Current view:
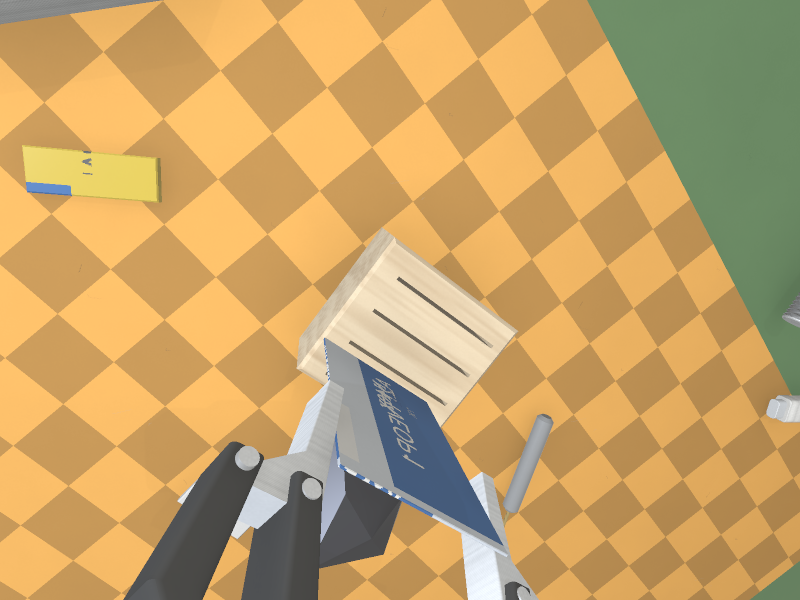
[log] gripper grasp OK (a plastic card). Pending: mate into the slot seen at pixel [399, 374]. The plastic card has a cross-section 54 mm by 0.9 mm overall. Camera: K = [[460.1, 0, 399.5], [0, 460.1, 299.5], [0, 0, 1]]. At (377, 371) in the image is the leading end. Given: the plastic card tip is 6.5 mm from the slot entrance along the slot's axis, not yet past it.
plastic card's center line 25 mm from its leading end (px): (387, 399)
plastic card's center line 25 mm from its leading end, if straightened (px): (386, 399)
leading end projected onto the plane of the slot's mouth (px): (375, 365)

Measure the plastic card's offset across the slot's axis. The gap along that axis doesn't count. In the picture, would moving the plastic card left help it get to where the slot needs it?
No

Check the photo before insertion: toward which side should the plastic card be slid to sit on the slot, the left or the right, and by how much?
The right, 8.7 mm

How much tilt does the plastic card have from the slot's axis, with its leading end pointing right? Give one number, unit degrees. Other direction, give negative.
-1

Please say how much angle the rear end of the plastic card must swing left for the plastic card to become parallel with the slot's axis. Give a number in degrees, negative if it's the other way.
1

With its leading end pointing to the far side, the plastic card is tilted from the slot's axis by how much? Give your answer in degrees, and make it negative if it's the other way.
-1

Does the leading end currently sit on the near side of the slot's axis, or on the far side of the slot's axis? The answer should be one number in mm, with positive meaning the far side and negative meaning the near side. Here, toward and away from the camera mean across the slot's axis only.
-8.2
